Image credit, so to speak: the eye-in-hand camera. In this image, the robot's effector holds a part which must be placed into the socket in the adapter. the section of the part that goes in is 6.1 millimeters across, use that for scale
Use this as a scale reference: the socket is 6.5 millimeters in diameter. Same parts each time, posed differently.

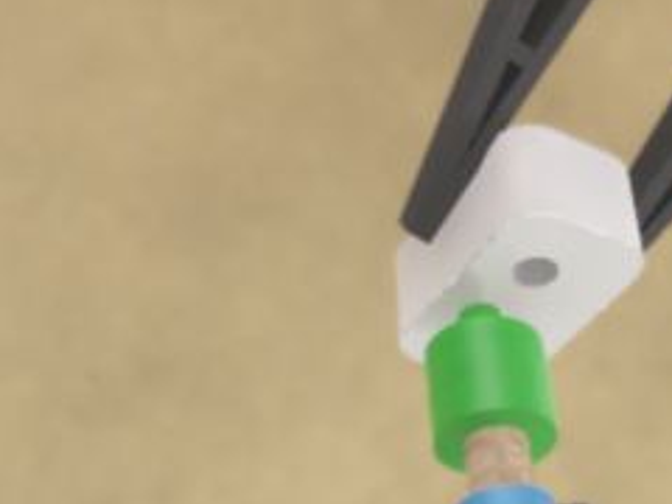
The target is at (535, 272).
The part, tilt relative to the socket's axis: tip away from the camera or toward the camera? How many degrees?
0°
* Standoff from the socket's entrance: 0.30 cm

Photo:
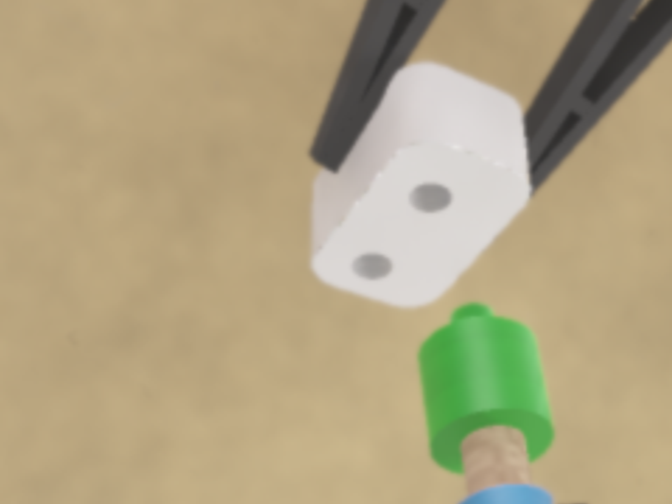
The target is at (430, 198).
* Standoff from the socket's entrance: 2.42 cm

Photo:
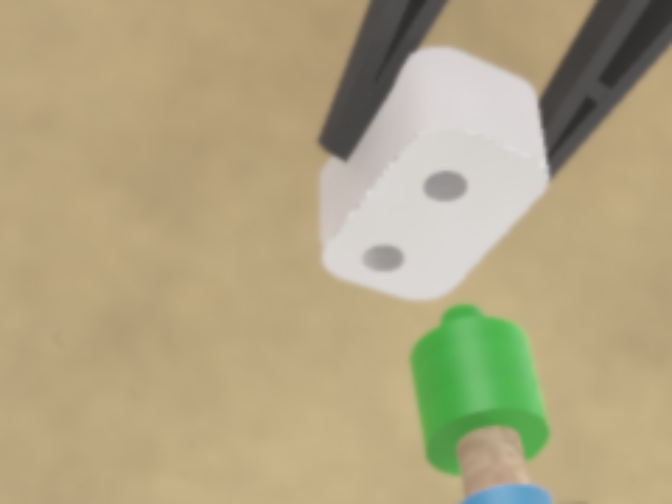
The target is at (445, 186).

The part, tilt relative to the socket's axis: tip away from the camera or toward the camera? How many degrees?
0°
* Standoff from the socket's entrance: 2.10 cm

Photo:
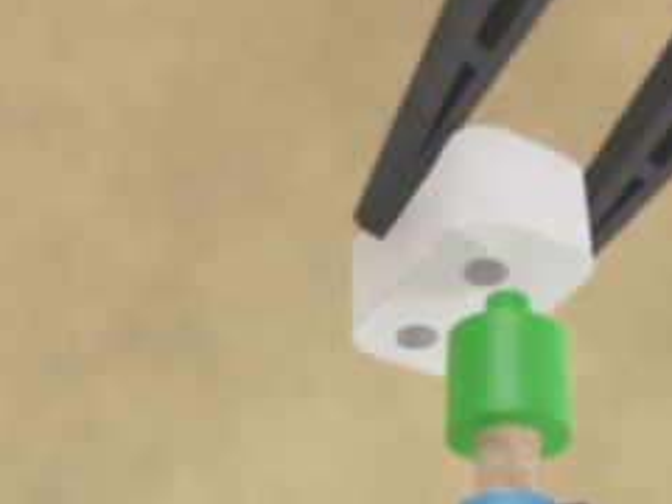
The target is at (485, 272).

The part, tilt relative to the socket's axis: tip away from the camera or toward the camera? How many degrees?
4° toward
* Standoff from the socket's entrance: 0.53 cm

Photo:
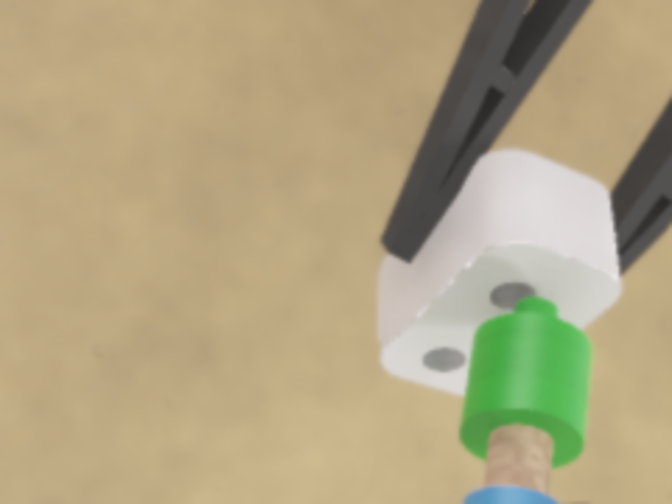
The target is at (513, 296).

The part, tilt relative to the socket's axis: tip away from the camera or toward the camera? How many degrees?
0°
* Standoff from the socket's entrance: 0.24 cm

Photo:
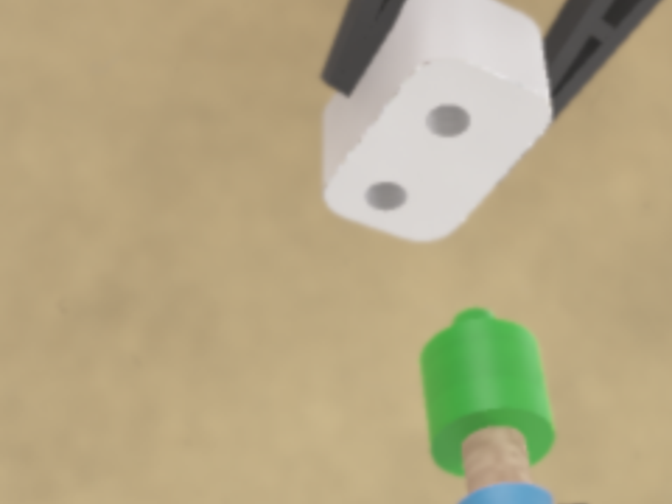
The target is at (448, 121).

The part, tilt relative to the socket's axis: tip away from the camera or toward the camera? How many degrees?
2° away
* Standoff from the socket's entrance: 2.79 cm

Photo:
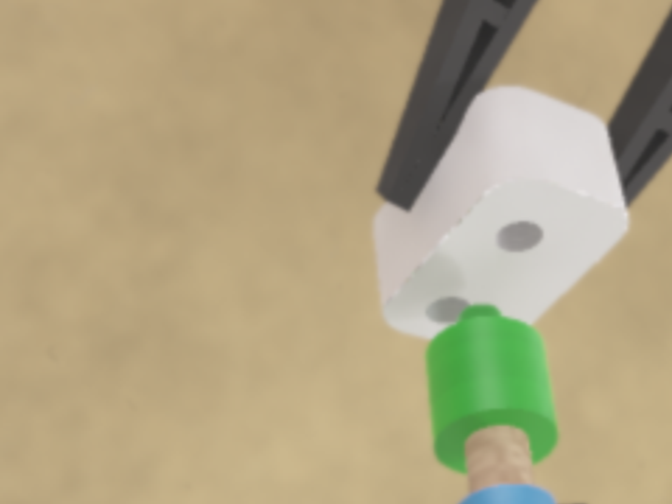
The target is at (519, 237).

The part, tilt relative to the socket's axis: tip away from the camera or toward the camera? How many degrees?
3° away
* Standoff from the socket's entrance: 0.52 cm
